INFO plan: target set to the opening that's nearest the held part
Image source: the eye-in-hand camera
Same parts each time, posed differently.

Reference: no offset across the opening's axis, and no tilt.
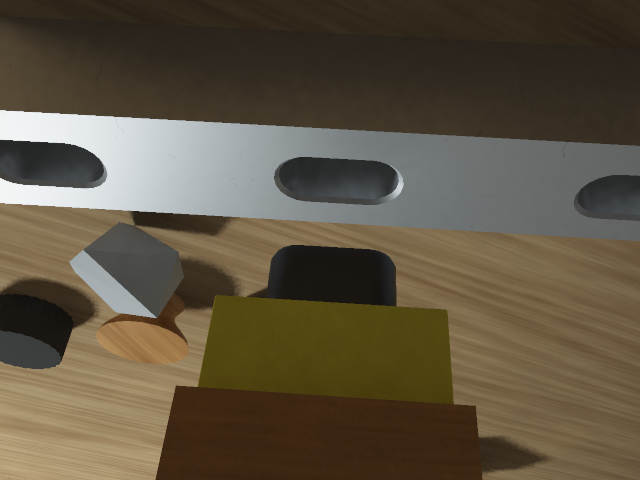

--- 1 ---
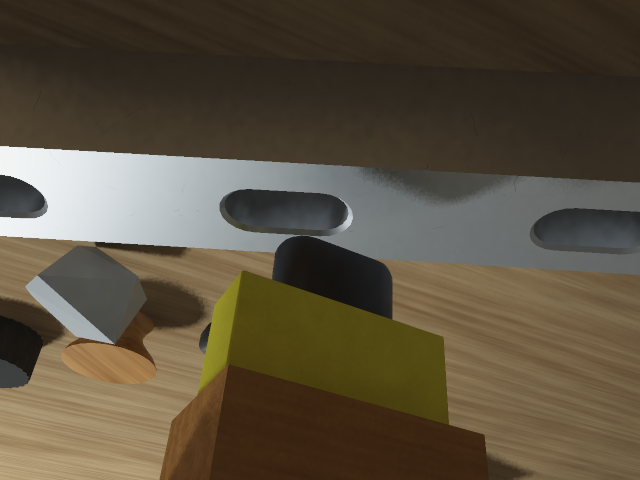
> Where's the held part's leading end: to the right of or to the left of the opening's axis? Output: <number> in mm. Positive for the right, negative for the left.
11.2
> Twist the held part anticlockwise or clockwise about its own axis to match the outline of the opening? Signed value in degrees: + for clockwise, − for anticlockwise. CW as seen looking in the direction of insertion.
-27
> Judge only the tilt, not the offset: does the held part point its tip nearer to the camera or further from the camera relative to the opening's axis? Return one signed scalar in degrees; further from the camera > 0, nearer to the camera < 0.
0
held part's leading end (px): (335, 262)

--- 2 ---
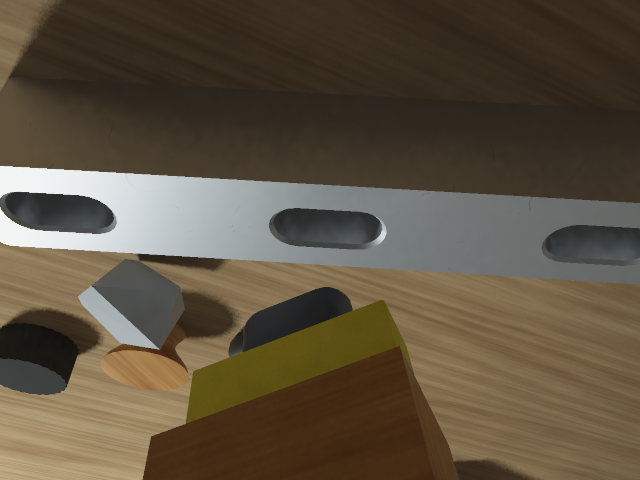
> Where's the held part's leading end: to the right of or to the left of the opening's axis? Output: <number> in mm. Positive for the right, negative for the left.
-5.3
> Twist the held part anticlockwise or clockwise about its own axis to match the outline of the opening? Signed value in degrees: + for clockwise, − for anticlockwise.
24
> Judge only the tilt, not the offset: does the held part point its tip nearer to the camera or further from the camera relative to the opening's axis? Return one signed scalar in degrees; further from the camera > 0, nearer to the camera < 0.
19
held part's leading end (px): (297, 316)
